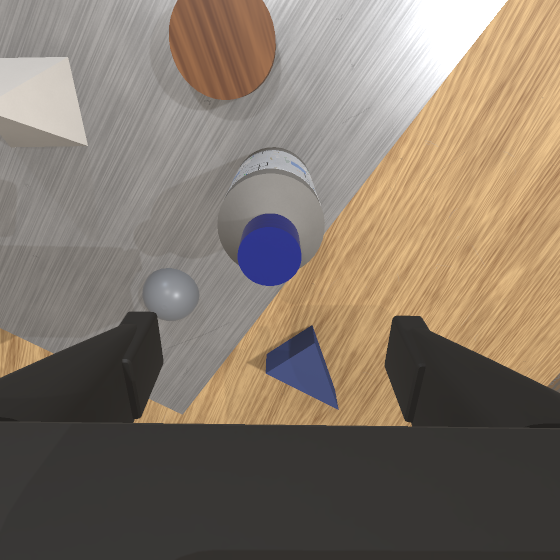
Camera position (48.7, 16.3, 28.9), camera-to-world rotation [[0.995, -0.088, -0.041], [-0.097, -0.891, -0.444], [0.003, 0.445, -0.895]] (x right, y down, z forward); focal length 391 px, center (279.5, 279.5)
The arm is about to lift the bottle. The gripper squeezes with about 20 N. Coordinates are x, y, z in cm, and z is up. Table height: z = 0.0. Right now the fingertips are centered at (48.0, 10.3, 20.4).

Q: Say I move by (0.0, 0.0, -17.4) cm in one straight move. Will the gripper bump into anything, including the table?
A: Yes

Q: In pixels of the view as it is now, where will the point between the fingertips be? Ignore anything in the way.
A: (277, 187)

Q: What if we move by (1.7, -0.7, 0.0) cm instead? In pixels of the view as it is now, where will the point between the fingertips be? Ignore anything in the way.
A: (338, 356)

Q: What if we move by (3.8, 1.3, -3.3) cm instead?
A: (389, 237)

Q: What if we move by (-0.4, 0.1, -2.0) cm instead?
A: (262, 300)

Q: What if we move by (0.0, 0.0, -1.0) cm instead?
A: (275, 319)
